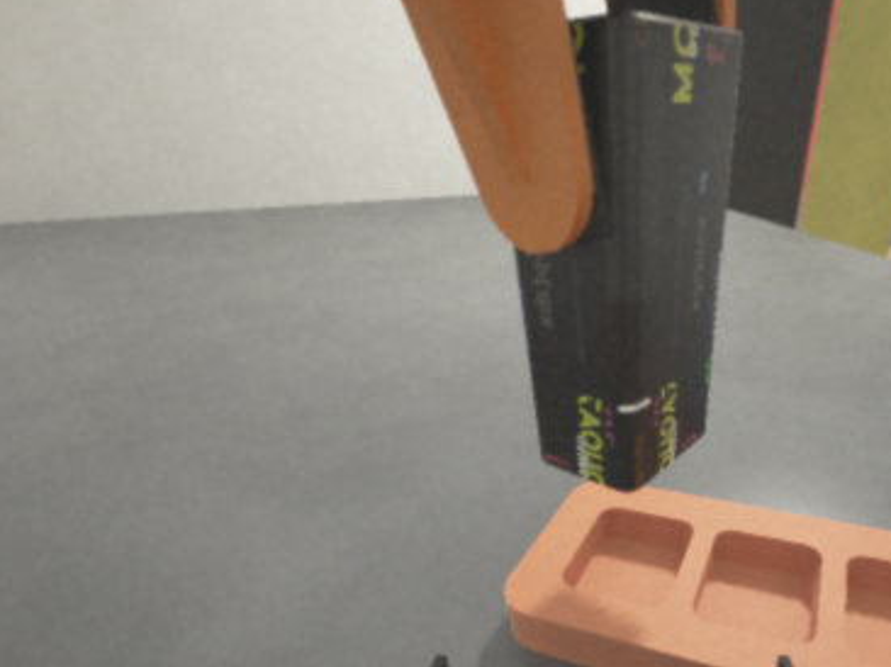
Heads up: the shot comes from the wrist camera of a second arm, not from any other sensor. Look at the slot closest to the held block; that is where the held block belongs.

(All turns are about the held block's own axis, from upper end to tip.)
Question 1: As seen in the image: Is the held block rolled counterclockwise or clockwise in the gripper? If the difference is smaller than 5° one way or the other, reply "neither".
neither
